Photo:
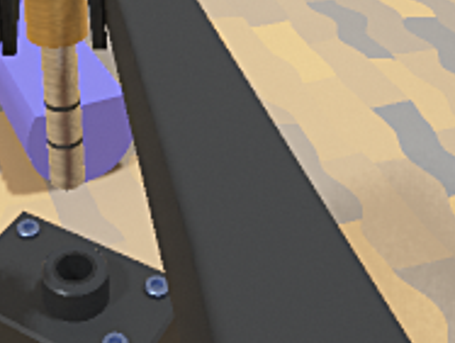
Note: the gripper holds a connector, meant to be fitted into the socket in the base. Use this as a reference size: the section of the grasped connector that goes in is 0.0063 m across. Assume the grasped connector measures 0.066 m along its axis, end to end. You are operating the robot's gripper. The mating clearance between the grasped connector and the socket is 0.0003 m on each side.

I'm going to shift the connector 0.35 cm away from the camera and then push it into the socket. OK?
No. Tilt the connector's tail end 2.5° towards the camera, pivoting on its tip. Then make that move, and push it straight in.
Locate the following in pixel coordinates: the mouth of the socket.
(74, 267)
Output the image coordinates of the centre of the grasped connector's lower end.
(68, 182)
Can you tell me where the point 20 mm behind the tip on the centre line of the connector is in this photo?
(61, 84)
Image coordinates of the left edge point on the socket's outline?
(56, 269)
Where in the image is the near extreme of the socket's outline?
(75, 281)
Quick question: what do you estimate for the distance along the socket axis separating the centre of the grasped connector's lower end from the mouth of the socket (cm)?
2.26
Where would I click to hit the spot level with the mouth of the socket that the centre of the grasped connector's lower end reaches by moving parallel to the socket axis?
(74, 281)
